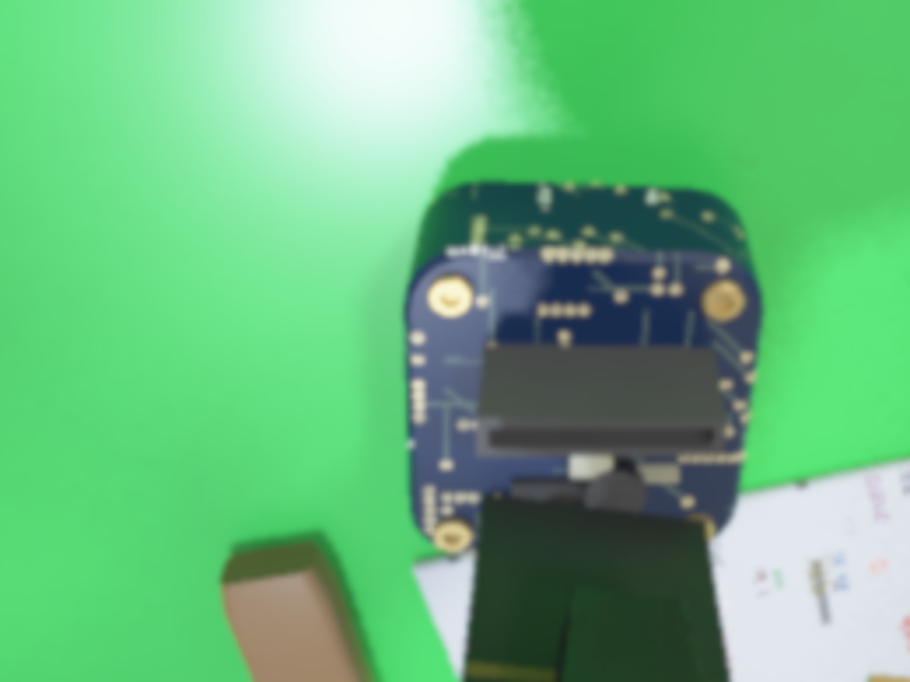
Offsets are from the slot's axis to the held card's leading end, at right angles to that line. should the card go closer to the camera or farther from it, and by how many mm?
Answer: closer to the camera, 5 mm
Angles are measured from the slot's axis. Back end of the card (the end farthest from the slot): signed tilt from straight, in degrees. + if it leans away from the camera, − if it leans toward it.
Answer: -6°
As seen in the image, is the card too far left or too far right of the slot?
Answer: Too far left
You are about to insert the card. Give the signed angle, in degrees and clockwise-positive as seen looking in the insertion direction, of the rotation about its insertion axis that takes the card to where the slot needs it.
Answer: -9°
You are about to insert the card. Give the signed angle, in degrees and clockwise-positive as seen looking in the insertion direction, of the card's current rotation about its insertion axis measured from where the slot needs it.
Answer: +9°
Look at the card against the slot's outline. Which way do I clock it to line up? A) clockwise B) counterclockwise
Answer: B
